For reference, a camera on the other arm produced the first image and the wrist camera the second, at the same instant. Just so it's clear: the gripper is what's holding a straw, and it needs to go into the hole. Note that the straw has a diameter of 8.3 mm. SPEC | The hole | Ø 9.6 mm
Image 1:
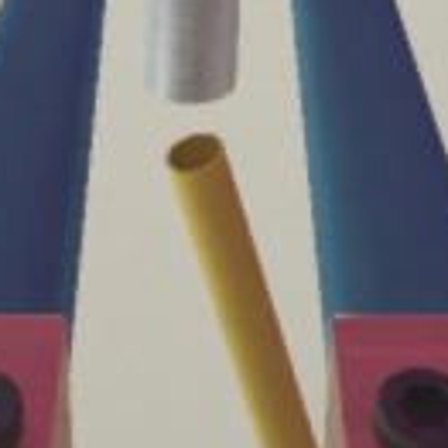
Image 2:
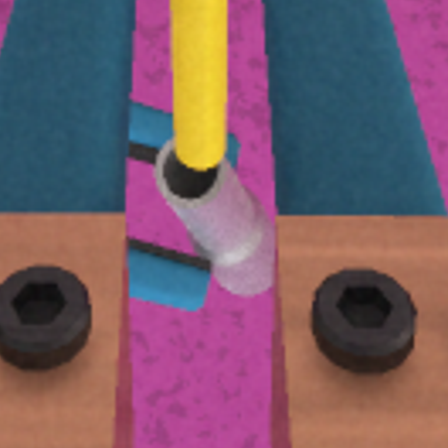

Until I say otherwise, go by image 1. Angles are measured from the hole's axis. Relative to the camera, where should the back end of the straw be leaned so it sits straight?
Toward the camera
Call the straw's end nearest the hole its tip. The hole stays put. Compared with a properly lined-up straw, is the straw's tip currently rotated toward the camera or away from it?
The tip is rotated 6° toward the camera.
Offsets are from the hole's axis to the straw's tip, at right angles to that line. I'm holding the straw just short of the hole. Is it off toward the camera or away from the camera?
It's off away from the camera.
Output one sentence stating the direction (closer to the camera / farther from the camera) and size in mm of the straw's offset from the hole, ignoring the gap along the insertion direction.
The straw is 3.9 mm farther from the camera.
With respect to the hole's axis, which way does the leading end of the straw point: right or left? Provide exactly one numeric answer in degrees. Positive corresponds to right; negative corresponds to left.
-16
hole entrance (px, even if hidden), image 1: [189, 79]
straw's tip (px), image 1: [194, 152]
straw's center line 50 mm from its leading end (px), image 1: [279, 417]
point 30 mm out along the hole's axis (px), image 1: [182, 276]
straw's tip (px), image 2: [200, 145]
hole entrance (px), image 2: [190, 169]
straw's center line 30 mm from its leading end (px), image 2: [199, 33]
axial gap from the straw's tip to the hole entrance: 13.3 mm
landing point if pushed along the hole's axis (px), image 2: [214, 168]
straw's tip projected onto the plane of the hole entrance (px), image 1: [197, 65]
